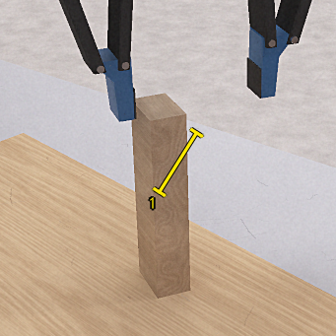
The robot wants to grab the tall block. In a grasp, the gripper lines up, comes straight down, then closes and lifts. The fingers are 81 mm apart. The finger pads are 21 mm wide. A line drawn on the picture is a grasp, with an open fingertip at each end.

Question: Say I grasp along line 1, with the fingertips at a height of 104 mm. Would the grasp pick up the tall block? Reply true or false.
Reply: false
